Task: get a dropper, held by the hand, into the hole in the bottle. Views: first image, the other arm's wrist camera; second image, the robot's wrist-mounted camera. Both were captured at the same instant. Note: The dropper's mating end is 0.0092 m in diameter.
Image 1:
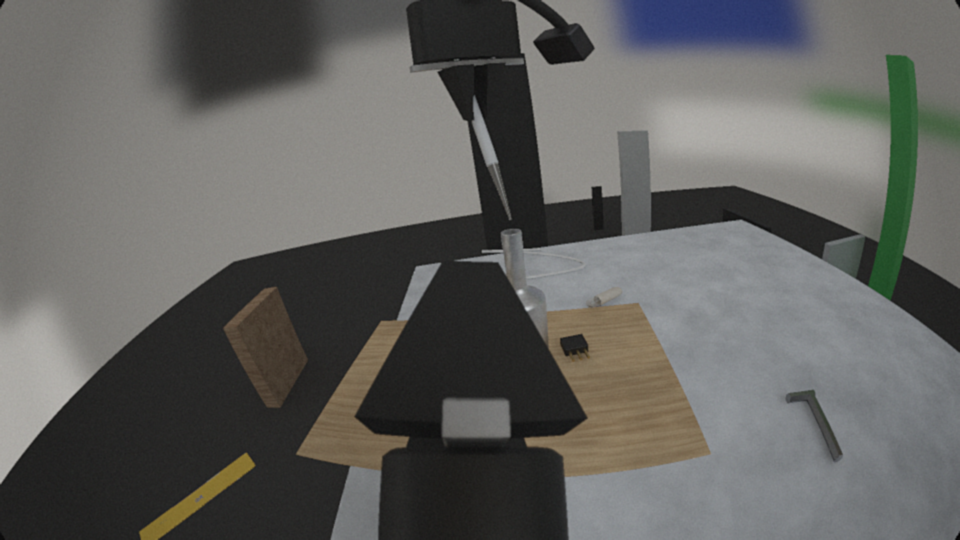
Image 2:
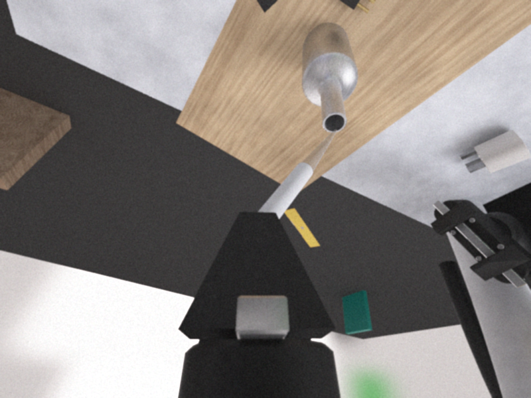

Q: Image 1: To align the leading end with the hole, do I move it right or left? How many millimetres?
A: Left, 1.0 mm
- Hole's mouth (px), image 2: (334, 123)
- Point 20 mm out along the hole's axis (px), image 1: (507, 208)
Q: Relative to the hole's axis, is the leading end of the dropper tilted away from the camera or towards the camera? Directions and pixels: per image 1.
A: Towards
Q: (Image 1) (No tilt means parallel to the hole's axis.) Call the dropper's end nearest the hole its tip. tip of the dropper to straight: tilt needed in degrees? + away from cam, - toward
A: +24.2°
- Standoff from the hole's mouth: 10.5 mm
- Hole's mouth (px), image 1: (510, 231)
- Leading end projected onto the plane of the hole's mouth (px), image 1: (512, 231)
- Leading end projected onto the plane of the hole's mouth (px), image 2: (334, 121)
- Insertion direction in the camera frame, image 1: [0.15, 0.91, 0.39]
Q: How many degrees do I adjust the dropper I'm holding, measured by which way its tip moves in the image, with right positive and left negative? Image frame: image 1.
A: -10.3°
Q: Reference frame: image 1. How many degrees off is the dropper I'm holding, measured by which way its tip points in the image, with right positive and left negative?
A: 10.3°
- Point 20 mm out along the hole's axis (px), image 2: (336, 140)
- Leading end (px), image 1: (510, 219)
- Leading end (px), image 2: (335, 130)
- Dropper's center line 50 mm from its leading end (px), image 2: (304, 169)
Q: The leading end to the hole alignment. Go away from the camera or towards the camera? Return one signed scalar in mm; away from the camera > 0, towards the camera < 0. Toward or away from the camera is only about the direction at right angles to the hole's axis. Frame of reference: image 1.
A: -0.6
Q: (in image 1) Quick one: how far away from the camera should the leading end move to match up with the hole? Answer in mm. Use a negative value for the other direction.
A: -0.6
